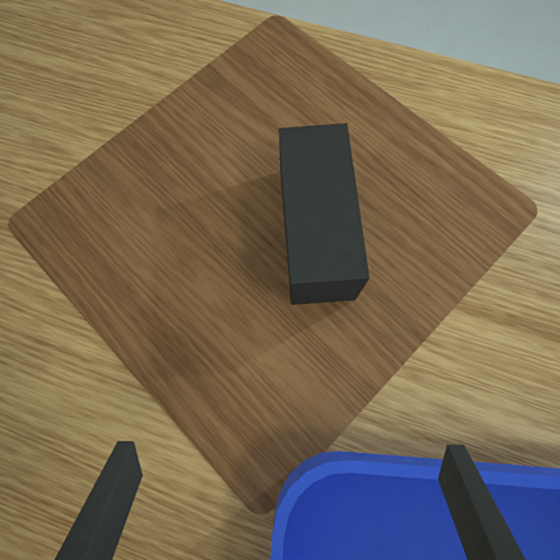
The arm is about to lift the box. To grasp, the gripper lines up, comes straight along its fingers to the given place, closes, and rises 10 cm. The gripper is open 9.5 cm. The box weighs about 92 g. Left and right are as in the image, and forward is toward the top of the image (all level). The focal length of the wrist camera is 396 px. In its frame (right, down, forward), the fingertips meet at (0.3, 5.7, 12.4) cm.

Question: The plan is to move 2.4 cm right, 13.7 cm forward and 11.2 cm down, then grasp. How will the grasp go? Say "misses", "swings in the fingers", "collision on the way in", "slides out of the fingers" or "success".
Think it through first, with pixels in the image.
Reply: Open fingertips: (252, 220) and (391, 219)
Their height above the table: 6.0 cm
Way in: clear.
The fingers overlap it by 0.6 cm from their tips.
Width at the pads: 5.1 cm
Once gripped, the pads press on it about 5° from head-on.
Weight: about 92 g
Center of mass: (318, 216)
The pads can hold that.
Answer: success

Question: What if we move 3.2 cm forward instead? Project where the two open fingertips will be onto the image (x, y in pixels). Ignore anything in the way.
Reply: (148, 355) and (430, 357)

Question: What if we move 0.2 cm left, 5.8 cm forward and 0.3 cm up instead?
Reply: (147, 280) and (419, 280)

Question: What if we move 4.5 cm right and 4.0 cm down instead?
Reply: (283, 446) and (517, 448)
